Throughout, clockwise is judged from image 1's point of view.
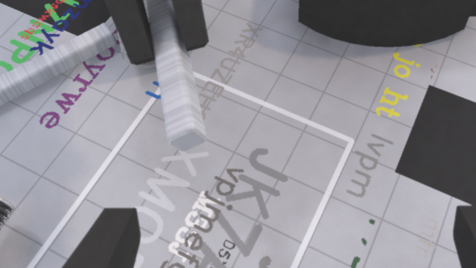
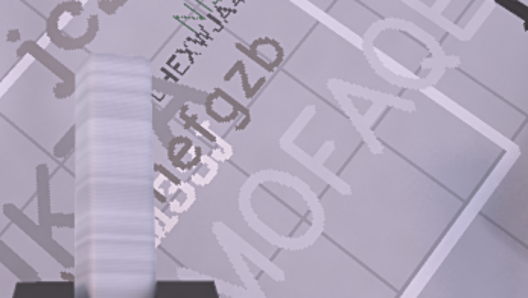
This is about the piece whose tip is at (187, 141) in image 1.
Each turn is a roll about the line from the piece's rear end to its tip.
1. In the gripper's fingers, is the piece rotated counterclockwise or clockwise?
counterclockwise

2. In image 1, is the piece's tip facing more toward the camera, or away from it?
toward

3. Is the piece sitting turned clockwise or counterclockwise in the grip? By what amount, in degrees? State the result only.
16.6° counterclockwise
